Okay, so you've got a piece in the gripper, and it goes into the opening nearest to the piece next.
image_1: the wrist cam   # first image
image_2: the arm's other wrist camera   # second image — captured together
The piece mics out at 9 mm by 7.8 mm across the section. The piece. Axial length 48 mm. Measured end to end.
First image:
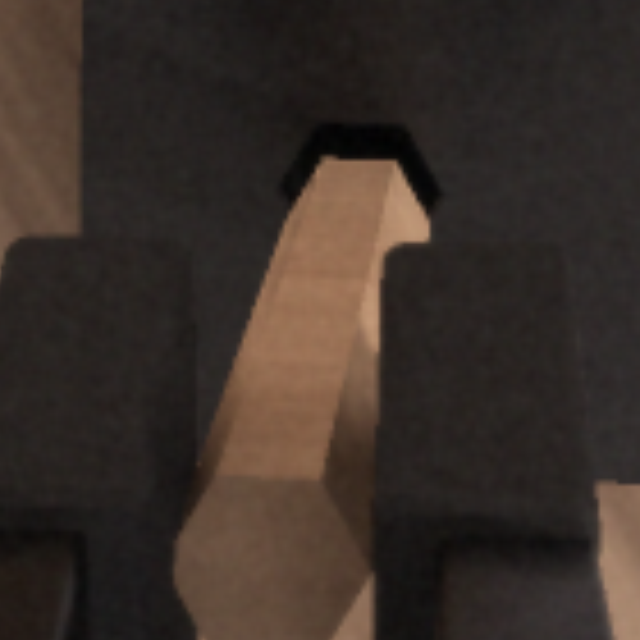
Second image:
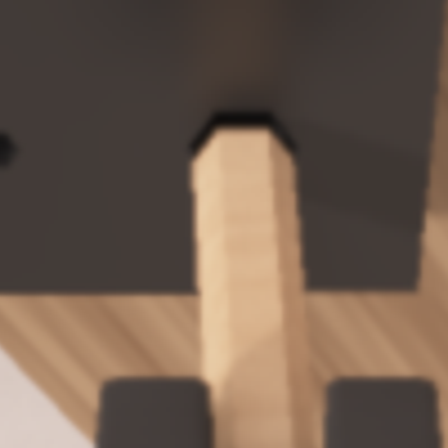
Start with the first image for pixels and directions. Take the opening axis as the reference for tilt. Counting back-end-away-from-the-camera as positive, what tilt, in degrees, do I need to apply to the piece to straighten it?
7 degrees

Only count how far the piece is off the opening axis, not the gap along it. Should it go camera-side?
Yes.

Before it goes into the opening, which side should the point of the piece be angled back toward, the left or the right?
It should be angled back toward the left.

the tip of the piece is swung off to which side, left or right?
right
